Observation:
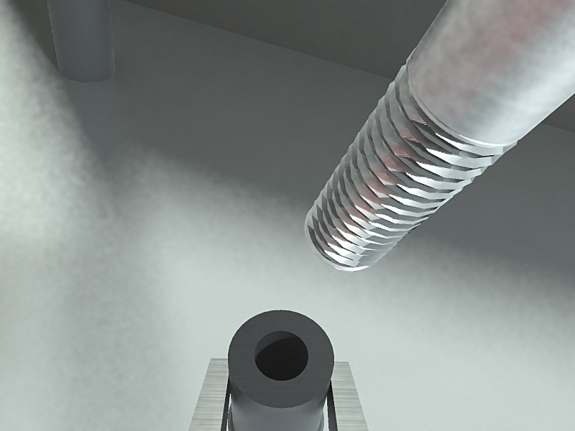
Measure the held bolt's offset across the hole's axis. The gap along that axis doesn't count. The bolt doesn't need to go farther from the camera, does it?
Yes, it does.
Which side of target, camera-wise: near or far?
Near.
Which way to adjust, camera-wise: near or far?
Far.
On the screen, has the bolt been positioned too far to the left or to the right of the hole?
It has been positioned too far to the right.
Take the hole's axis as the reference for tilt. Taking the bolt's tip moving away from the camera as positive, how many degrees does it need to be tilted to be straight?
-16°
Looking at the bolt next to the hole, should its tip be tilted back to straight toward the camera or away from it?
Its tip should be tilted back toward the camera.
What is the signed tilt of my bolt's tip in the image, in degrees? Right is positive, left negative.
-15°
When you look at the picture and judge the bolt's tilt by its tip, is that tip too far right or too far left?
The tip is too far left.
